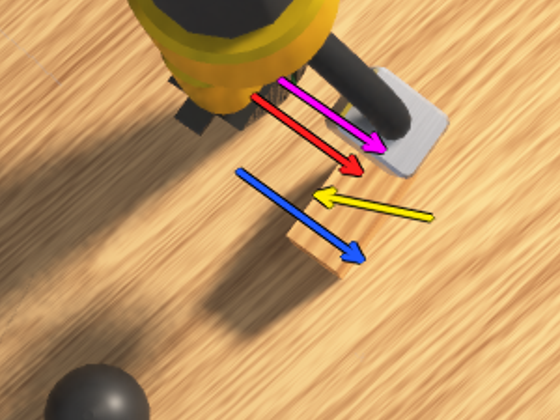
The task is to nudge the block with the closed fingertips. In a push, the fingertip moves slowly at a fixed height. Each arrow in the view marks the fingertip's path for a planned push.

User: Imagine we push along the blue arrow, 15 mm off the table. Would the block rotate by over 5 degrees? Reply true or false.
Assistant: true
